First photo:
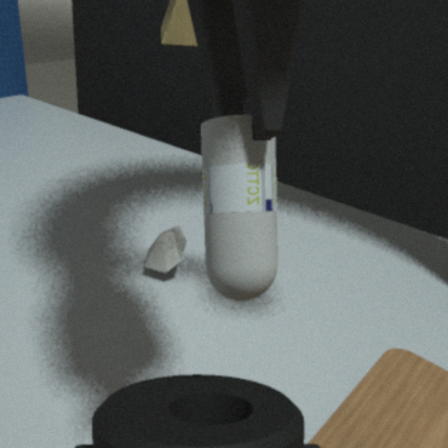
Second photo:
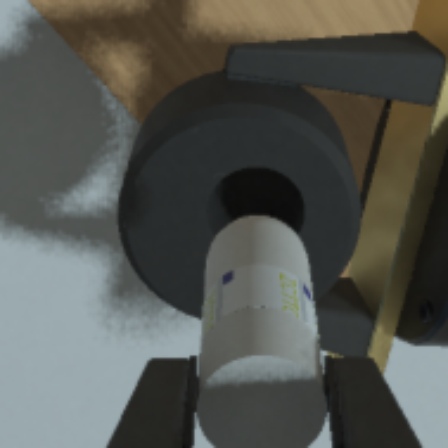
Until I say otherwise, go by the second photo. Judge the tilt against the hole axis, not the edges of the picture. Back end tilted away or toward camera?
away
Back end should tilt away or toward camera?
toward
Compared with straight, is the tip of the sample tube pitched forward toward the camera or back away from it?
The tip is pitched forward toward the camera.
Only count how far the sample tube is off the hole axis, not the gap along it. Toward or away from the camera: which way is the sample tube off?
Toward the camera
